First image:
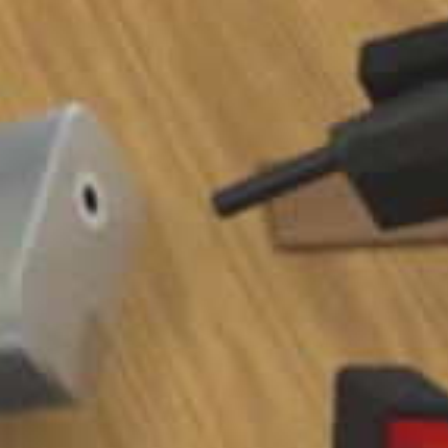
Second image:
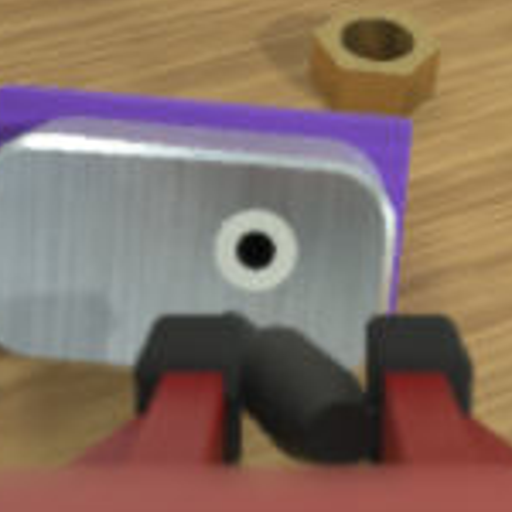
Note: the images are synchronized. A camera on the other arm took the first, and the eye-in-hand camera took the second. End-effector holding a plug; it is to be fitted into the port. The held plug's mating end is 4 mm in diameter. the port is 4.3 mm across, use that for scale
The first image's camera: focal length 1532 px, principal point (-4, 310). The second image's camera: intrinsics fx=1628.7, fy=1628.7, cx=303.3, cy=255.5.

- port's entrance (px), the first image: (90, 199)
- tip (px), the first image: (214, 207)
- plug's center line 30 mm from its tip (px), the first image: (427, 117)
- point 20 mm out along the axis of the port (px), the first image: (220, 170)
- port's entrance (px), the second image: (255, 250)
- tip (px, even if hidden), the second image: (229, 330)
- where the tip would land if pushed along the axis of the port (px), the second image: (237, 296)
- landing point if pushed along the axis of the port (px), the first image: (104, 231)
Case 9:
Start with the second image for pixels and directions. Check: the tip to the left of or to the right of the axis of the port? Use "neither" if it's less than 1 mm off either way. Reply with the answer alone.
left
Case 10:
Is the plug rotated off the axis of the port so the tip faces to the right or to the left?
left
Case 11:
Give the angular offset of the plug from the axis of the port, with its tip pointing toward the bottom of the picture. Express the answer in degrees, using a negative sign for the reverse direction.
1
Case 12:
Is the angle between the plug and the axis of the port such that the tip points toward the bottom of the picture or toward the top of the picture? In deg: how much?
down, 1°
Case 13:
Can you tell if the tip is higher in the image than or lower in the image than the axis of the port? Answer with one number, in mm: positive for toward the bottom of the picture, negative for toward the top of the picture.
5
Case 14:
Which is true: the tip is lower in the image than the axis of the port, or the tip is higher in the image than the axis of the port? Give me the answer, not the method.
lower
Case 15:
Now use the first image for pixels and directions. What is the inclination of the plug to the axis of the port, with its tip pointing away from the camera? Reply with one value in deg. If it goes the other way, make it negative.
-10
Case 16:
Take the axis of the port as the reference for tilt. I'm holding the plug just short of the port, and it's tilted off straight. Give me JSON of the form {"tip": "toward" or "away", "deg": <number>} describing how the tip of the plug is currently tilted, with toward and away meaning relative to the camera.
{"tip": "toward", "deg": 10}
